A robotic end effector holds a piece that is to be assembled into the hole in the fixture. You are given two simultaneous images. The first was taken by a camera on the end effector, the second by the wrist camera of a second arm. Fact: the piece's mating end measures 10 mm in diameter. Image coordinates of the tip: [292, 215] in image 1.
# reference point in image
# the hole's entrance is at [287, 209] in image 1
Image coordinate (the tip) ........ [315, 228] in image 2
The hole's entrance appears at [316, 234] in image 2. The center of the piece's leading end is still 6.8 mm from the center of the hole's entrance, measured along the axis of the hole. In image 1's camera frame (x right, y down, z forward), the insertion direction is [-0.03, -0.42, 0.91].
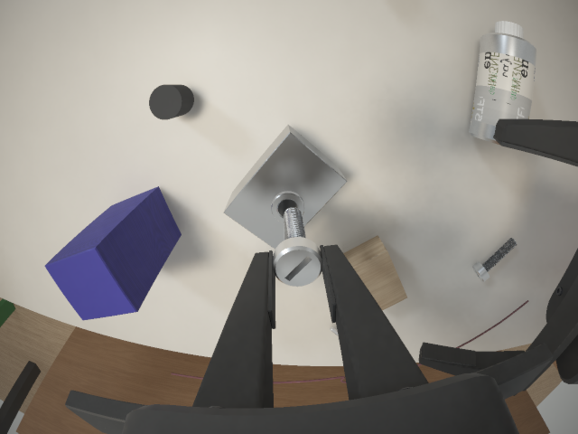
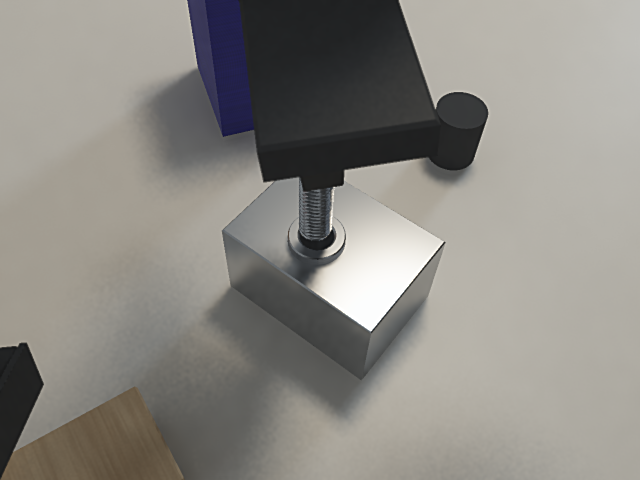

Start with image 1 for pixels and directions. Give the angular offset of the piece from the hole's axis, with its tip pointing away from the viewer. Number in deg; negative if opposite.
0
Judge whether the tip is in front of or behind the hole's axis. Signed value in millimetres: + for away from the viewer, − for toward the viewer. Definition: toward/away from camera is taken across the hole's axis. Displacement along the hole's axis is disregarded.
1
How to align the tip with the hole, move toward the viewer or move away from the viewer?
Toward
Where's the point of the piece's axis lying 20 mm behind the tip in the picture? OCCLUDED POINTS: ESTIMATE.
[294, 233]
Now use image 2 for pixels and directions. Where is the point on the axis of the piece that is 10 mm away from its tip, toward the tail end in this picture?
[315, 207]
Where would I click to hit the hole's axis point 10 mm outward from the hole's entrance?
[317, 215]
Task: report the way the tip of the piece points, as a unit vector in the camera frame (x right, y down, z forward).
[-0.03, 0.57, 0.82]
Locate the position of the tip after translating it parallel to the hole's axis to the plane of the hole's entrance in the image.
[314, 240]
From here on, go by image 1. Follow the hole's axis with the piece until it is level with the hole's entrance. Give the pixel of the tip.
[292, 210]
